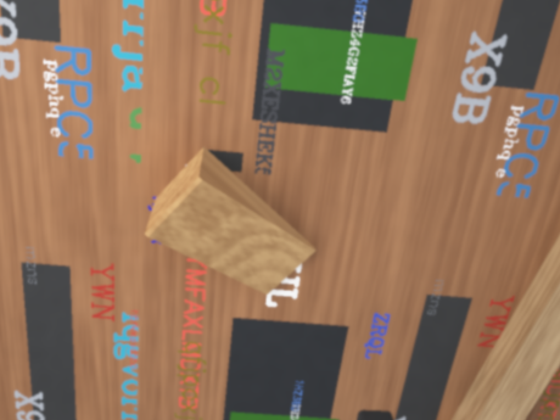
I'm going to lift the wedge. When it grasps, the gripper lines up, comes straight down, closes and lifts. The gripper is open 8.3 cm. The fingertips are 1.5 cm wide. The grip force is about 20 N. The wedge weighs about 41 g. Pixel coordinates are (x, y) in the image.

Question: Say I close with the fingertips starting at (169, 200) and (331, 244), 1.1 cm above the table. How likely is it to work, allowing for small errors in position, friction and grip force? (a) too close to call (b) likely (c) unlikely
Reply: c
